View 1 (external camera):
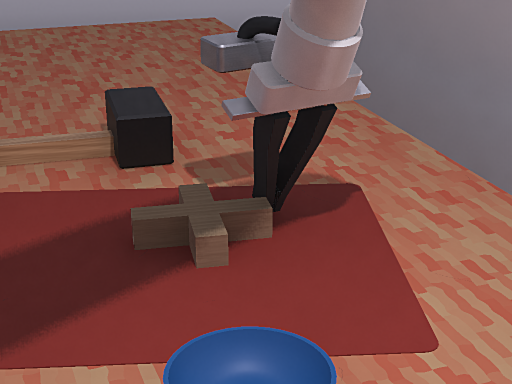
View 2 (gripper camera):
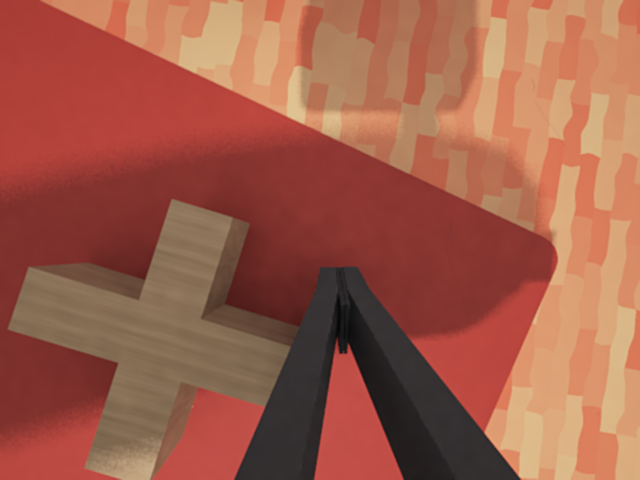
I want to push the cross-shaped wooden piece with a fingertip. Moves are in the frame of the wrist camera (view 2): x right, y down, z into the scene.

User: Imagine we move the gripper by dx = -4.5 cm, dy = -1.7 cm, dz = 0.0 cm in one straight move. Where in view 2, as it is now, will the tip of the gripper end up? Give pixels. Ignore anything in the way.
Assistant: (240, 251)

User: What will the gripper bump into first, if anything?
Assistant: The cross-shaped wooden piece

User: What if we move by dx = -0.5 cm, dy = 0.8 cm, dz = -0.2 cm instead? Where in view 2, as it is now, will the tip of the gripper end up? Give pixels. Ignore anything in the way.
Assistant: (327, 307)

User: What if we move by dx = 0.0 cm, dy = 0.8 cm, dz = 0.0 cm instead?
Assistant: (338, 306)

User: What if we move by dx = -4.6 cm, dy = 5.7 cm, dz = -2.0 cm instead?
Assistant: (222, 448)

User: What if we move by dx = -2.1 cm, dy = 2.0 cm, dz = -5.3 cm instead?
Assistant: (269, 407)
